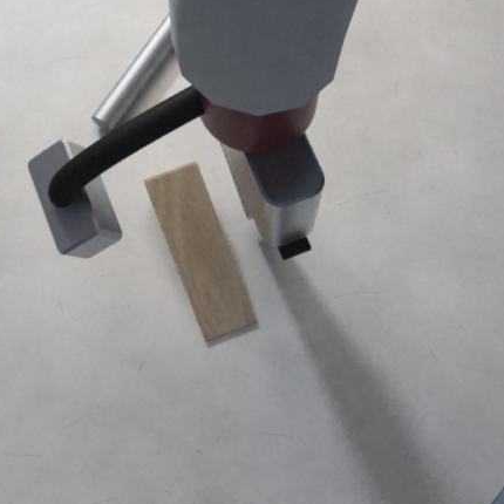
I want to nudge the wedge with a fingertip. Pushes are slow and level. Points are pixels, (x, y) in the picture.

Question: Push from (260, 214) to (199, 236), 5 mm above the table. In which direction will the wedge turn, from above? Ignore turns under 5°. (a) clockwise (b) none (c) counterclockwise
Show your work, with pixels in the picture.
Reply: In the picture, it goes mostly left.
The center of mass is at (193, 234). Projected to the push's height, it's at (194, 238).
The push's line passes through the center of mass.
Pushing left, through the center of mass, slides it with almost no turn.
Answer: b
